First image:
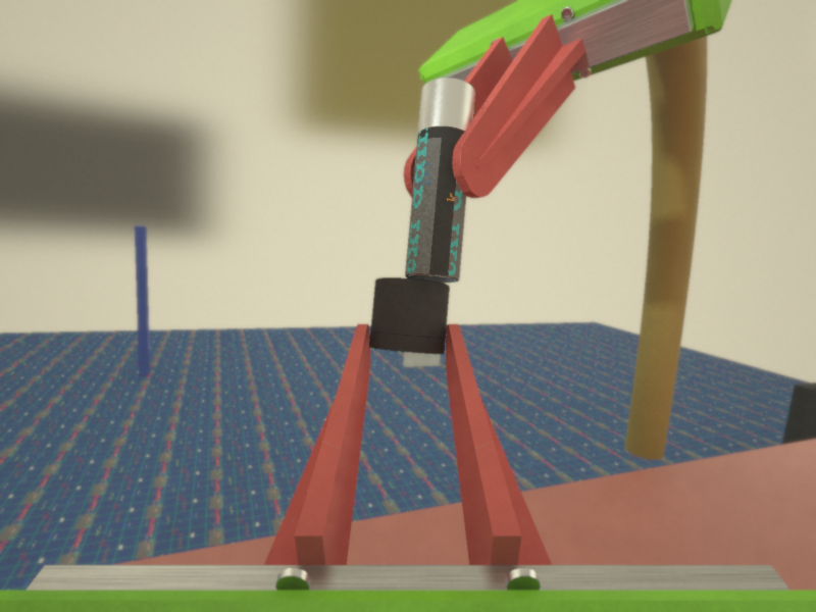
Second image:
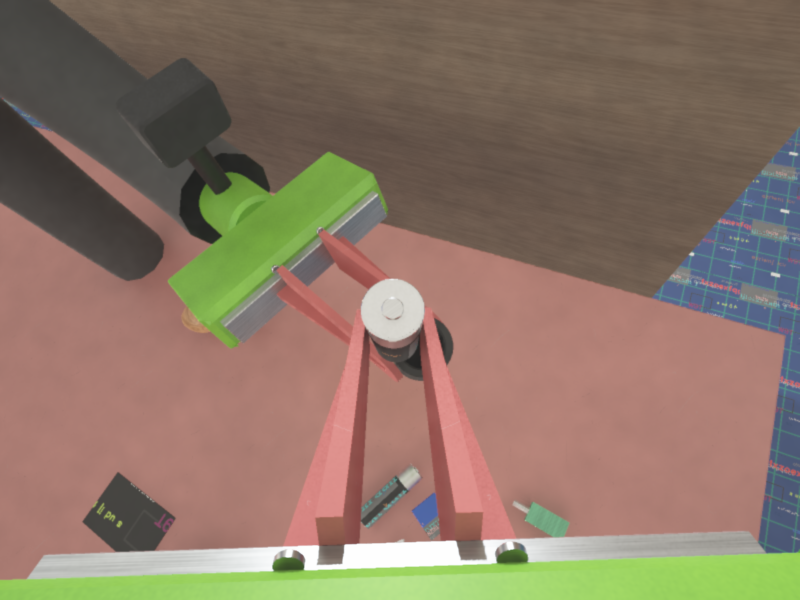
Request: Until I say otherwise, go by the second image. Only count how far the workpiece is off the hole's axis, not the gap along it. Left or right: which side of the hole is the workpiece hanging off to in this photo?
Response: left
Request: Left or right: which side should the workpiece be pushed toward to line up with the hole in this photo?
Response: right
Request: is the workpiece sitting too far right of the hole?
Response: no
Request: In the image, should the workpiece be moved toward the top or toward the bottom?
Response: Bottom
